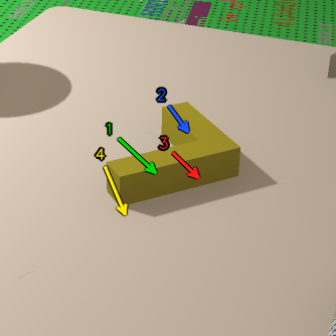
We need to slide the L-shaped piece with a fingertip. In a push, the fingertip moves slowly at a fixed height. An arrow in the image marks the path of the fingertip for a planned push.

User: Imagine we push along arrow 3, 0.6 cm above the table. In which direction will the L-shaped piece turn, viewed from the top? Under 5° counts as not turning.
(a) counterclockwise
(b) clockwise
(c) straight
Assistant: c
